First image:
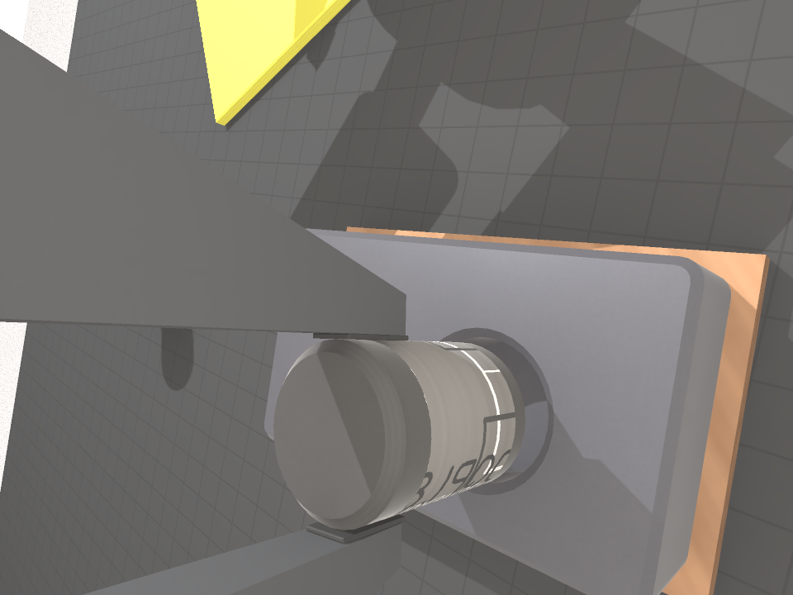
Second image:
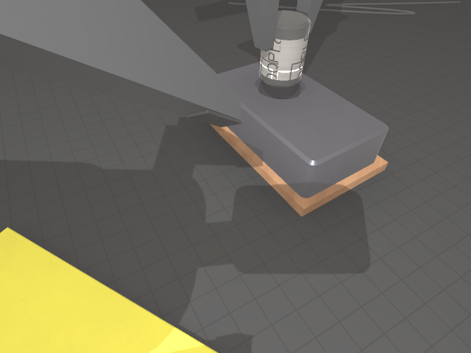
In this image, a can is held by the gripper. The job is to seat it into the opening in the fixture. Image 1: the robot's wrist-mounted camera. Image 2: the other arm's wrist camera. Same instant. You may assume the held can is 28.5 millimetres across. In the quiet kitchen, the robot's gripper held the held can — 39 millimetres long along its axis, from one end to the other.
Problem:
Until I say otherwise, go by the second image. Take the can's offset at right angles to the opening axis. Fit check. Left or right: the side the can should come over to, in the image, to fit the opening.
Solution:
Right

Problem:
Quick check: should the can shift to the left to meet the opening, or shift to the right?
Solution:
It should shift to the right.

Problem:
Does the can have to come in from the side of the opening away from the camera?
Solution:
Yes

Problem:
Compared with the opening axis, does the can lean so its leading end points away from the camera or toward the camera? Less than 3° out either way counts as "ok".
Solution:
ok
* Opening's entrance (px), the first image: (475, 409)
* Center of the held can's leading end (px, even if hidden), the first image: (466, 412)
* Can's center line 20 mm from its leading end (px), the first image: (405, 421)
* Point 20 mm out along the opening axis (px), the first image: (419, 417)
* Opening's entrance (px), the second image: (280, 85)
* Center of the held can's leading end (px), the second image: (279, 78)
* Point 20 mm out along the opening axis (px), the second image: (283, 57)
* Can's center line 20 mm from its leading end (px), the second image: (283, 49)
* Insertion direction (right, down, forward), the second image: [-0.01, 0.71, 0.70]
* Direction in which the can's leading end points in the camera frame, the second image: [-0.02, 0.71, 0.70]
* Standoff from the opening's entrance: 5 mm
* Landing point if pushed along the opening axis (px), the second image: (278, 85)
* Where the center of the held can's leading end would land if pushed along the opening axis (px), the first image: (480, 410)
